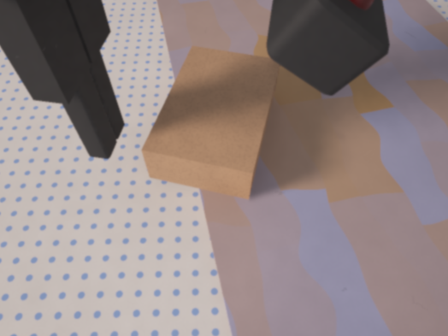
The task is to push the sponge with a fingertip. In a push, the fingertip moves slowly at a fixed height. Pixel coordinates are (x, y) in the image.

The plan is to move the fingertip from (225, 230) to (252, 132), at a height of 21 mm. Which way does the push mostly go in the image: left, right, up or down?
up

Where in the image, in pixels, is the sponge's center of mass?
(217, 116)

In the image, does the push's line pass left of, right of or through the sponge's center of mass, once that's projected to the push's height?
Right of it

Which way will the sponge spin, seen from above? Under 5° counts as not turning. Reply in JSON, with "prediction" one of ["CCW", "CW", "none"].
{"prediction": "CCW"}
